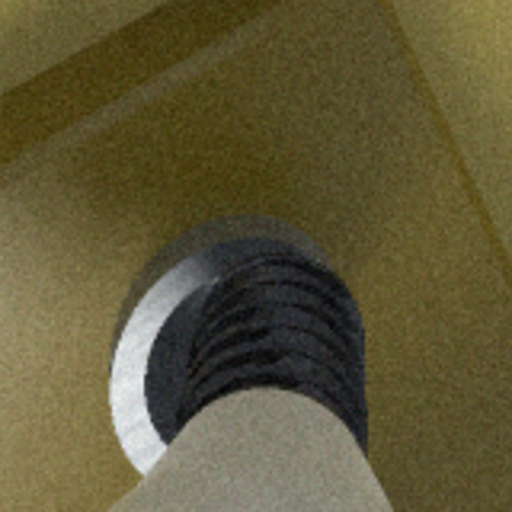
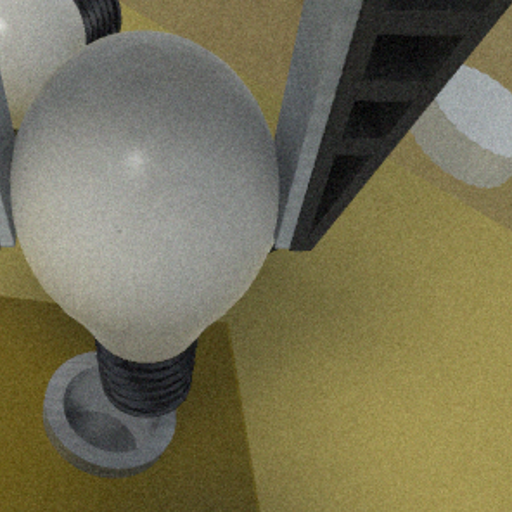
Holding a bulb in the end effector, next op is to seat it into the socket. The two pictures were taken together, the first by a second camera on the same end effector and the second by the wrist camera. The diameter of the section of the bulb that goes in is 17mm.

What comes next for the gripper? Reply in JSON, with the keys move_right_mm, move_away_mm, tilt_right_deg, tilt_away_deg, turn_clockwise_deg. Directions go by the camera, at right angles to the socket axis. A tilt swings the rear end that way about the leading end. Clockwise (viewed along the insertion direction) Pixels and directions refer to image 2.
{"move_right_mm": -3.7, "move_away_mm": -5.5, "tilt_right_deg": 14, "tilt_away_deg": 5, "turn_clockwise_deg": 0}
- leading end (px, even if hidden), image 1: (280, 332)
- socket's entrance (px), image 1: (236, 368)
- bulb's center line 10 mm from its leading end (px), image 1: (272, 419)
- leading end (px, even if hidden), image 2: (146, 380)
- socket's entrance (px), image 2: (112, 407)
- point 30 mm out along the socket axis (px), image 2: (157, 294)
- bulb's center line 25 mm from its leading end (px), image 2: (145, 277)
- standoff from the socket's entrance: 4.5 mm
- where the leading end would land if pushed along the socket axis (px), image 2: (140, 393)
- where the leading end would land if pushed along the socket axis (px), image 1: (272, 304)

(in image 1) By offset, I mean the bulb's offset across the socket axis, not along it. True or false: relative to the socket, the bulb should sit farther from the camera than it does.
True

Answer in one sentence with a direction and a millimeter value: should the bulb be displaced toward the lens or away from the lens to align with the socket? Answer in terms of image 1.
It should be displaced 4.5 mm away from the lens.
